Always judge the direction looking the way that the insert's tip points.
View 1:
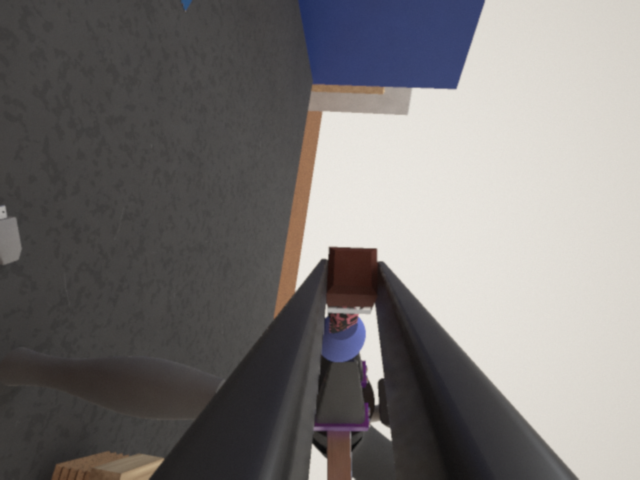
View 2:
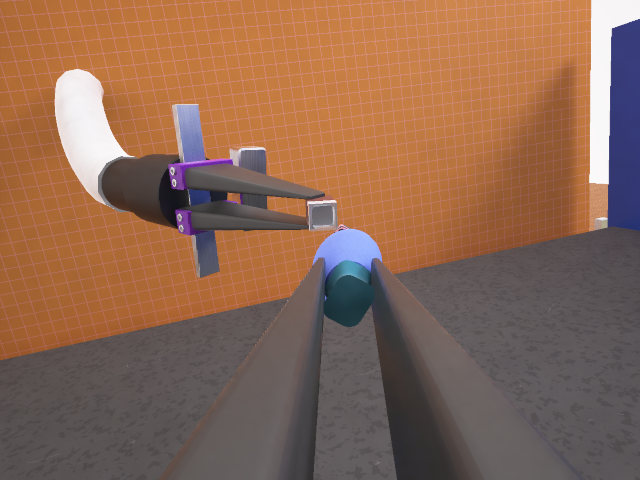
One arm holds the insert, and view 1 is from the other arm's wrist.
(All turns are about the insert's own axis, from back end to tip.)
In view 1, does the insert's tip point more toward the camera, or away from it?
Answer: Toward
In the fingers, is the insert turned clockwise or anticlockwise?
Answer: Clockwise
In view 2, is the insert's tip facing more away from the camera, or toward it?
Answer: Away
